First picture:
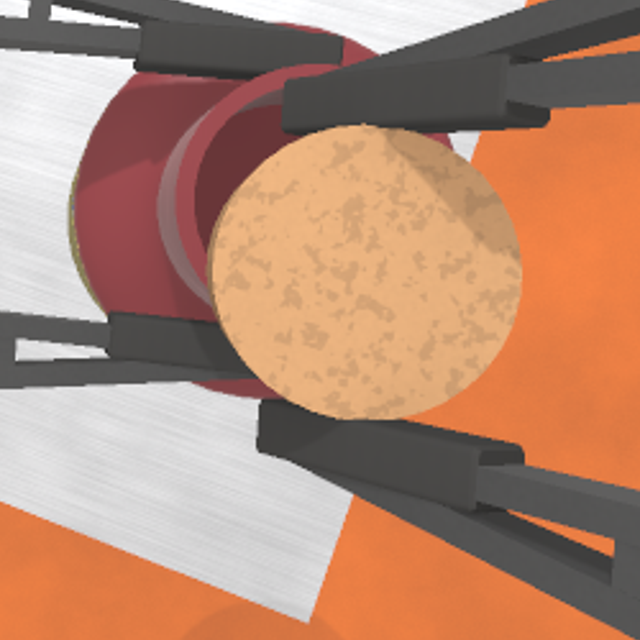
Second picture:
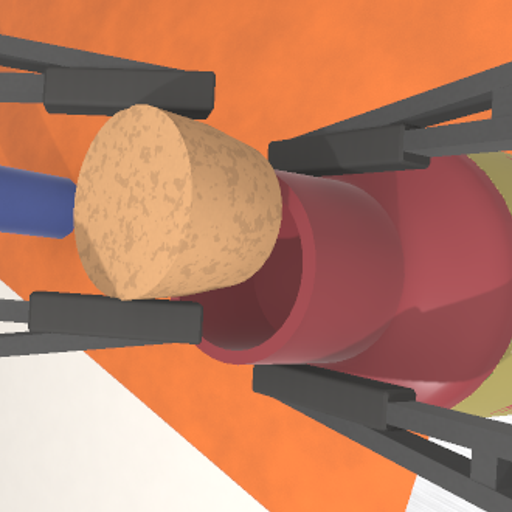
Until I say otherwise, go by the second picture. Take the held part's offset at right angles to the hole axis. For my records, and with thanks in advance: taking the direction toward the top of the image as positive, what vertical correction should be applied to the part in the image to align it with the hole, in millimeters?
-9 mm
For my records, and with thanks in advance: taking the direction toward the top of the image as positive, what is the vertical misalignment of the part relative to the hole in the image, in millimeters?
+9 mm
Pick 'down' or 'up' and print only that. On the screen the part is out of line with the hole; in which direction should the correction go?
down
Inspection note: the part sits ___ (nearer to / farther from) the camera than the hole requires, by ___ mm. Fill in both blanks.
Farther from, 1 mm
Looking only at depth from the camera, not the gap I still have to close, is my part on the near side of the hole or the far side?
It's on the far side.
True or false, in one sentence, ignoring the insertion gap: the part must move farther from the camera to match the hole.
False, it must not move farther from the camera.
